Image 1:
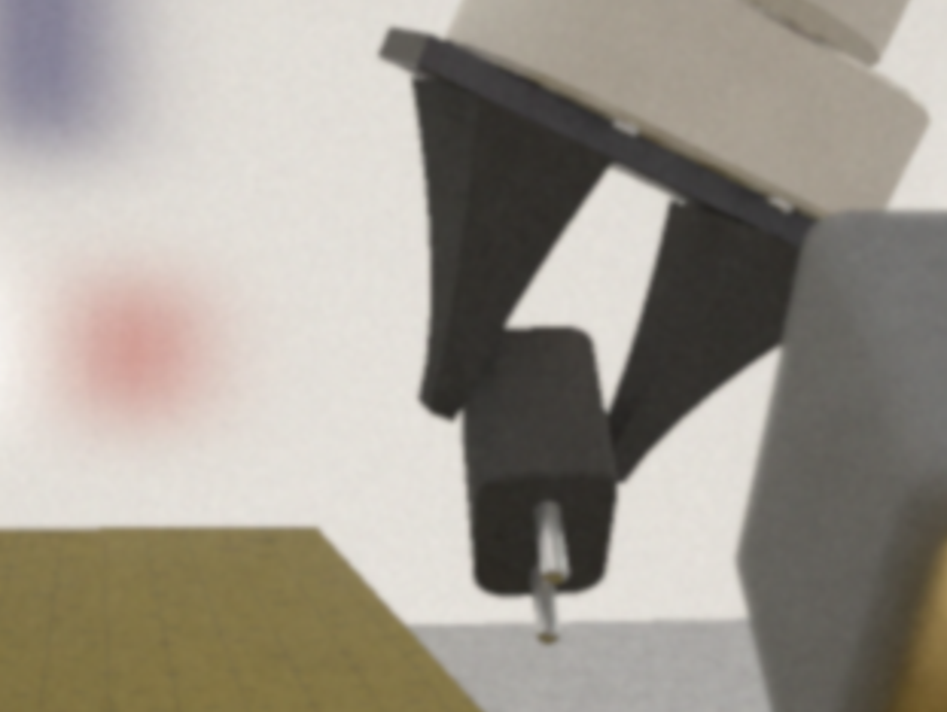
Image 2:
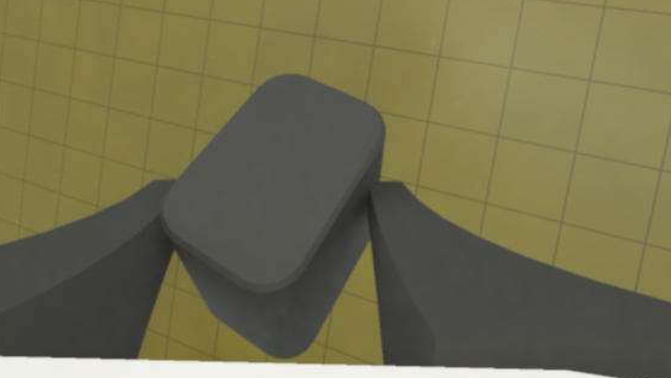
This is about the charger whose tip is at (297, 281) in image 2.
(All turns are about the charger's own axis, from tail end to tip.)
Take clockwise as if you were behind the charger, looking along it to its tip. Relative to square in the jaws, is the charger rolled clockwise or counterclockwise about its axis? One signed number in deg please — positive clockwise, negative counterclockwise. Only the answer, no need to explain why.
31
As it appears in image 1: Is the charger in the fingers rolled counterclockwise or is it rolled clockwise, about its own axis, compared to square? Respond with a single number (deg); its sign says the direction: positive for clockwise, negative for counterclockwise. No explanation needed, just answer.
-31
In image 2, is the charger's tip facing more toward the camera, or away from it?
Away
